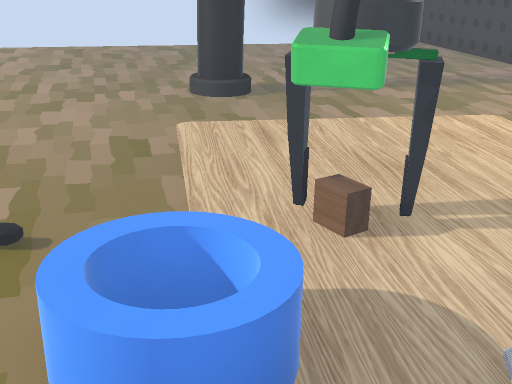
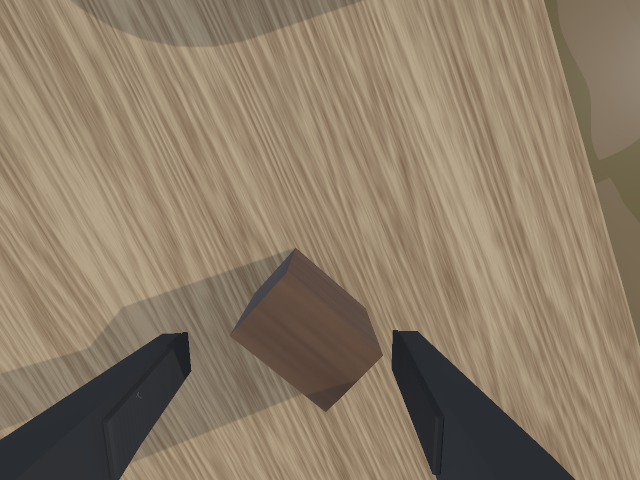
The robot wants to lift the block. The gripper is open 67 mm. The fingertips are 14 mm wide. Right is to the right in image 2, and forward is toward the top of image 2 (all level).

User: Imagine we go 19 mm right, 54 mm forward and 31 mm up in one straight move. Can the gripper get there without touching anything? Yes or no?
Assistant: Yes
